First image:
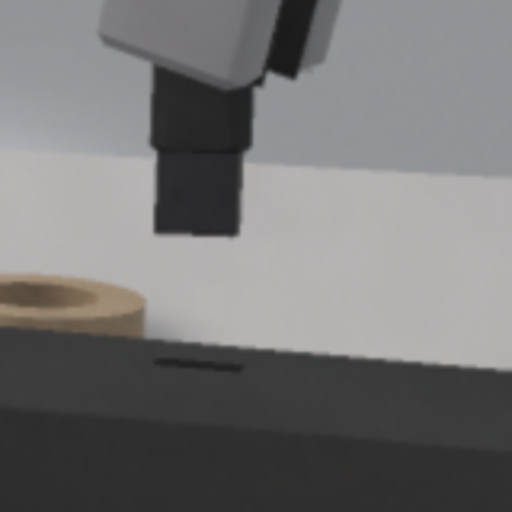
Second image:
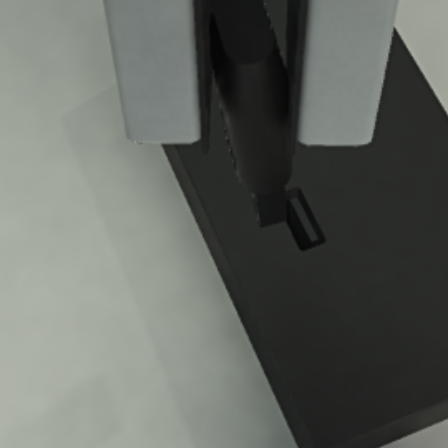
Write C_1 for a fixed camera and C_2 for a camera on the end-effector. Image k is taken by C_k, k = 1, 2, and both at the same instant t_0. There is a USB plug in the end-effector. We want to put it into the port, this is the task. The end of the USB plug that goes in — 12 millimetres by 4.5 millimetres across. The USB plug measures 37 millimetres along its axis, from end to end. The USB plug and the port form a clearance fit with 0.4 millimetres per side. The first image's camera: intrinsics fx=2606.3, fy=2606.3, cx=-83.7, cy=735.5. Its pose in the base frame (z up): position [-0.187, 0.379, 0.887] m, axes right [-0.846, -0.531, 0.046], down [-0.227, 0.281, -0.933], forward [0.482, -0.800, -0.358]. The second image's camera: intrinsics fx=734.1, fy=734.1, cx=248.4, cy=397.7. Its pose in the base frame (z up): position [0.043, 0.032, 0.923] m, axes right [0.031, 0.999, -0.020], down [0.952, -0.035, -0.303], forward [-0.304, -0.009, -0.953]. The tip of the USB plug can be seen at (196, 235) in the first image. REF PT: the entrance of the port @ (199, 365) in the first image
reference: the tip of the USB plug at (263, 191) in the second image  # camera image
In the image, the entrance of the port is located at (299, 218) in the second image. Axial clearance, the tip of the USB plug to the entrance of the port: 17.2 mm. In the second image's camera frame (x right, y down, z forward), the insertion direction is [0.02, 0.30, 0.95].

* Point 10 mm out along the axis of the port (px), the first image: (205, 296)
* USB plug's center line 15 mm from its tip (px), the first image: (201, 129)
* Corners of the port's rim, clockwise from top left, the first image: (157, 357), (244, 365), (241, 372), (153, 364)
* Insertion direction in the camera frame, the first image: [-0.05, 0.93, 0.36]
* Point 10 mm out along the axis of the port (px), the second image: (302, 186)
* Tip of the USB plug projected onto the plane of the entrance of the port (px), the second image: (263, 246)
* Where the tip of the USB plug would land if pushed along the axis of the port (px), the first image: (186, 351)
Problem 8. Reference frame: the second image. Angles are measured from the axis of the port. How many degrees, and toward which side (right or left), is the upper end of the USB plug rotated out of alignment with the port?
3.3° to the left
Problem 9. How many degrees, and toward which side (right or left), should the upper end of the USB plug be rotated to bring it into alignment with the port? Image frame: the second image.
3.3° to the right
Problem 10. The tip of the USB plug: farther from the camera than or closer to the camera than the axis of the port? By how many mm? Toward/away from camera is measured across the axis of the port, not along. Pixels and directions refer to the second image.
6 mm closer
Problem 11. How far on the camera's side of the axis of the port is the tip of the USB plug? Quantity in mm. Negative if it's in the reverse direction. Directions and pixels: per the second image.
6
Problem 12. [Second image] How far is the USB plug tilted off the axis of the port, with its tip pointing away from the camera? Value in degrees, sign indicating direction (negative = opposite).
4.7
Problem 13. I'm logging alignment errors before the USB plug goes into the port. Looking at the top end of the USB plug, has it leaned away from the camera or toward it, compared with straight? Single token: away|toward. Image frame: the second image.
toward
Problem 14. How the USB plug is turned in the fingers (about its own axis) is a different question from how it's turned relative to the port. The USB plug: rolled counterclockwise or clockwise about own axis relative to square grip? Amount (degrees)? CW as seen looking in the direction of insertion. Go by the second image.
15.3 degrees counterclockwise
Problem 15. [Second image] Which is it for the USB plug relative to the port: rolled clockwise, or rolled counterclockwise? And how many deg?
8.3 degrees clockwise
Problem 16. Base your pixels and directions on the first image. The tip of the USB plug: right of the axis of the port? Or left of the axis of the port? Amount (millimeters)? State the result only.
2 mm left
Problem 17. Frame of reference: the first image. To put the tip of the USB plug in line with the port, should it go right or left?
Right
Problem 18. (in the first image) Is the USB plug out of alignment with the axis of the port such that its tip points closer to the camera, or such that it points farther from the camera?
Closer
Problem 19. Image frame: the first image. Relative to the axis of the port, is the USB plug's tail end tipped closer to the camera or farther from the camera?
Farther
